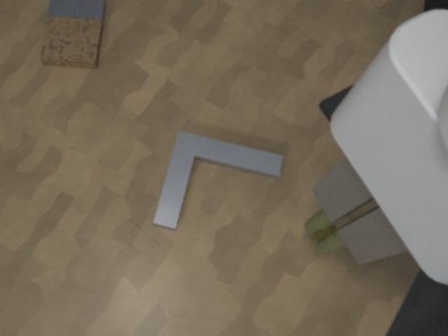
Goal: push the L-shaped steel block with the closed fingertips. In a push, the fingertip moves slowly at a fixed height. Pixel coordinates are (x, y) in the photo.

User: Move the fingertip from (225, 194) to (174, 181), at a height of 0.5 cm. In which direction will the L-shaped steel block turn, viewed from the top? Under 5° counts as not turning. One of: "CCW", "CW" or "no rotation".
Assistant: CW
